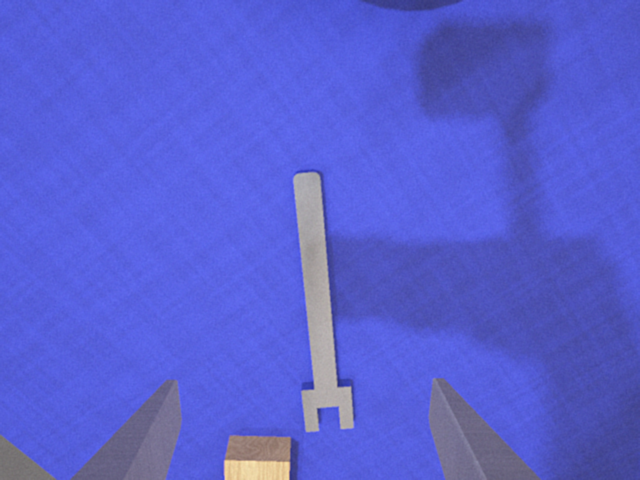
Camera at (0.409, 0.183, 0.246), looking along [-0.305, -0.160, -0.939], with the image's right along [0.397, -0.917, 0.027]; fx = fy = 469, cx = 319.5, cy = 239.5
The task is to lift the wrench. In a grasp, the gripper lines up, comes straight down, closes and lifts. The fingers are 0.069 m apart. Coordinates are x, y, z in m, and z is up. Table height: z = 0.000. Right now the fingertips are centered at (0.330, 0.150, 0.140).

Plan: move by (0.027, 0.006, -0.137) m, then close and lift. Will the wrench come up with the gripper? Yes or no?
Yes

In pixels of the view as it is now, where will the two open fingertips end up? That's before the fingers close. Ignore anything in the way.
(251, 184) and (381, 185)

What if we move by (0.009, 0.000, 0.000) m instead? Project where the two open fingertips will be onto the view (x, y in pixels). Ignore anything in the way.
(190, 373) and (446, 371)

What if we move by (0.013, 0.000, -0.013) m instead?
(205, 335) and (441, 334)

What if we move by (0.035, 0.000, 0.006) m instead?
(217, 306) and (504, 305)

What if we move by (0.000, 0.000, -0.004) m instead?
(183, 390) and (427, 388)

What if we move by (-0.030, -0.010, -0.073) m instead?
(221, 348) and (377, 347)

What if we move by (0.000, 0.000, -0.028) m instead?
(201, 343) and (409, 342)

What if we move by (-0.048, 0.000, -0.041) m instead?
(169, 422) and (347, 421)

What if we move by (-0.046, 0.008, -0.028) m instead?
(139, 439) and (331, 437)
